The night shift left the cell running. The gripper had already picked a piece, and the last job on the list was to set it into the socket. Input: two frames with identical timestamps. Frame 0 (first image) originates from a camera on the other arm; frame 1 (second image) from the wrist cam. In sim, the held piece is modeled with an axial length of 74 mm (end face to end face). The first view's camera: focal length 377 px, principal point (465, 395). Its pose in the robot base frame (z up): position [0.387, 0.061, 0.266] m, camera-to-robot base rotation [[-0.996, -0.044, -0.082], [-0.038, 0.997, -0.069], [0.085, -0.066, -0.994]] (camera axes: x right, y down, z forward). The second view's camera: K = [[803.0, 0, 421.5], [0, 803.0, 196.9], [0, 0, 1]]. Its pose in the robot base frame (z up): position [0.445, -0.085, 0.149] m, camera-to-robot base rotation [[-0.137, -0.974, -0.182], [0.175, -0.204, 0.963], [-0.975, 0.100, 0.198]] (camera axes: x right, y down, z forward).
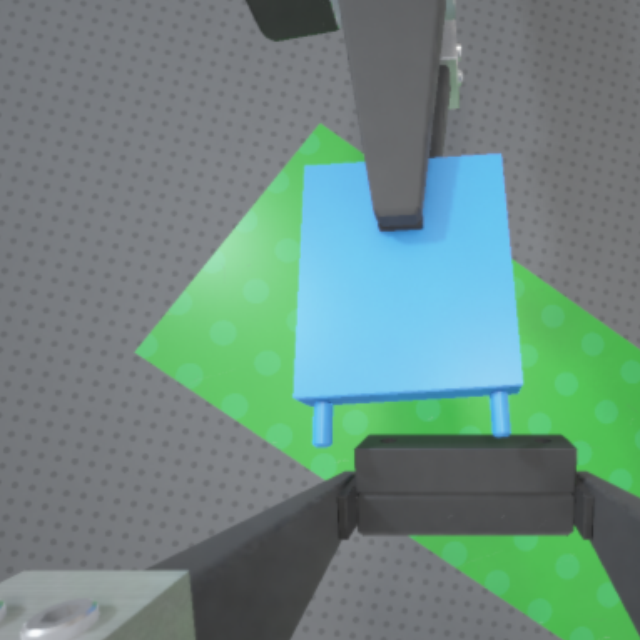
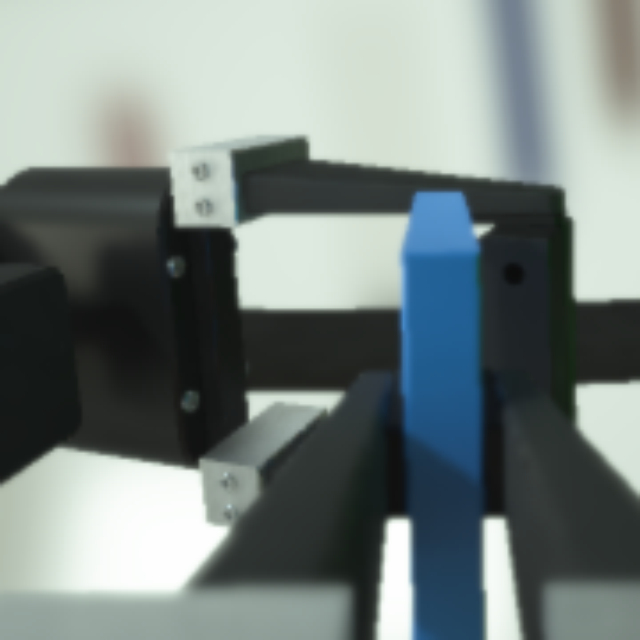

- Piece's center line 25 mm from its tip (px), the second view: (442, 352)
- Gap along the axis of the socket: 3.5 mm
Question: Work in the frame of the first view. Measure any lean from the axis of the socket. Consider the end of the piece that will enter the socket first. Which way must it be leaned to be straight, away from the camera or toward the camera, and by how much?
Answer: Away from the camera, 21°
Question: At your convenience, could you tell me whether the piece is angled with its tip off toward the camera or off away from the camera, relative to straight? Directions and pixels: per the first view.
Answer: Toward
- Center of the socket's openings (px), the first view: (465, 440)
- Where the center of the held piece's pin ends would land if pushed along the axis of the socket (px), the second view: (447, 310)
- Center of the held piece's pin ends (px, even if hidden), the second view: (441, 315)
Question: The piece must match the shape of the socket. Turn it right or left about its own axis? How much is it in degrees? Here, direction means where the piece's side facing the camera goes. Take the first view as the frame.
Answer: 1° right
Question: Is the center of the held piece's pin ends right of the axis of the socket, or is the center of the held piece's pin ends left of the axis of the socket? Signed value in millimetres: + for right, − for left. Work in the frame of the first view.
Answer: -13.2
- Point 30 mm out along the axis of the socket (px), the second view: (467, 440)
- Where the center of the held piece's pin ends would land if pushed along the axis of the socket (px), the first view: (412, 456)
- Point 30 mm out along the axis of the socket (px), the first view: (465, 326)
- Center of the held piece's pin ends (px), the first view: (412, 441)
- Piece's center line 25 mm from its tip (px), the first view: (409, 339)
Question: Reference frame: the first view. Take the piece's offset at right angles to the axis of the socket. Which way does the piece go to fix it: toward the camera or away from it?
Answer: Away from the camera, 13.2 mm.
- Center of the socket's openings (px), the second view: (516, 374)
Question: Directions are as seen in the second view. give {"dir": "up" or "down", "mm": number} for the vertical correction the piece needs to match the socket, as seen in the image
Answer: {"dir": "down", "mm": 11.6}
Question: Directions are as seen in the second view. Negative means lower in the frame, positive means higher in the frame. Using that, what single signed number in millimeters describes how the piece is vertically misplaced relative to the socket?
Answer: +11.6 mm
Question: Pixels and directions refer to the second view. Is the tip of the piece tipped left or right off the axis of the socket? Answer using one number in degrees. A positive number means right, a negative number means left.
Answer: -21
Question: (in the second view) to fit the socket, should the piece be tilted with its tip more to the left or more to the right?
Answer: right
